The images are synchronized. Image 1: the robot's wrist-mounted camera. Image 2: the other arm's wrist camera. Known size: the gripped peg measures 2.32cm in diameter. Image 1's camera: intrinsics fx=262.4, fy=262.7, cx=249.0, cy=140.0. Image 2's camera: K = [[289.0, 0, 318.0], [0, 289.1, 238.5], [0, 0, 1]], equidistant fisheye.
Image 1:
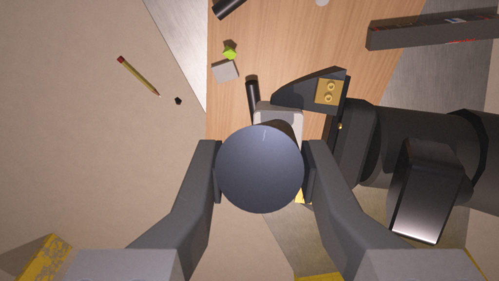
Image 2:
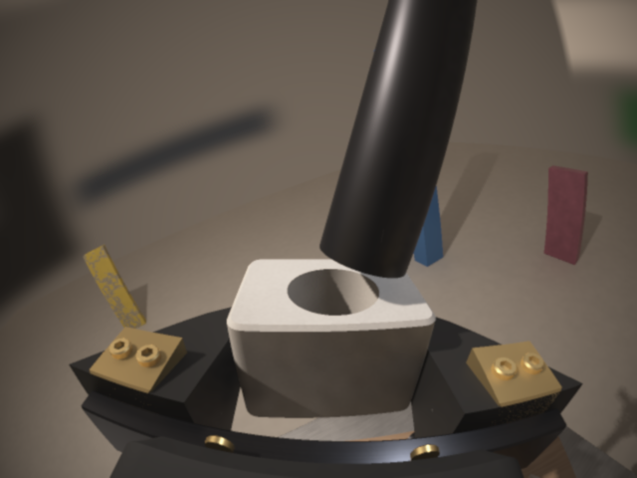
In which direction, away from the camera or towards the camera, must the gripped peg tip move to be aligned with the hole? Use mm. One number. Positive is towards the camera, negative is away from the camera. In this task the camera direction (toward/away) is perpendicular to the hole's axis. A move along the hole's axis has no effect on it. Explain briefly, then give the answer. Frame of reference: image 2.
Image 2: tip at [363, 257], hole at [333, 289]
Image 1: tip at [277, 135], hole at [279, 142]
Let g be the gap along the axis, d the offset away from image 2's camera, and s the offset to the right in image 2
s ≈ 7.1 mm
In image 2 it looks 8.1 mm out along the axis: 0.87 g + 0.5 d - 0.03 s = 8.1
In image 1 it looks -1.4 mm across the axis (right is positive): -0.96 d + 0.27 s = -1.4
Solving: g = 7.6 mm, d = 3.5 mm
So: 3.5

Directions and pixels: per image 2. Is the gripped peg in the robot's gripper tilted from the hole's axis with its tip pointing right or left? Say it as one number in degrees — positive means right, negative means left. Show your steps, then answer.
Tip at [363, 257]
50 mm back along its center line: [417, 69]
If it were straight, that would be at [370, 53]
The difference has a component of 50.2 px right
At about 4.16 px/mm, that's 50.2 / 4.16 = 12.1 mm
Its back end leans asin(12.1 / 50) = 14° that way, so its tip points left
So: -14

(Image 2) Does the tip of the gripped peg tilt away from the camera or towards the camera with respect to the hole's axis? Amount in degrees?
6° towards
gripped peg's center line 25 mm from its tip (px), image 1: [275, 139]
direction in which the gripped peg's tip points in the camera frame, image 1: [0.15, -0.09, 0.98]
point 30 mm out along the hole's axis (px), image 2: [337, 169]
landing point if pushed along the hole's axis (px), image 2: [361, 284]
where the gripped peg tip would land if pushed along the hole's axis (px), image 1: [277, 132]
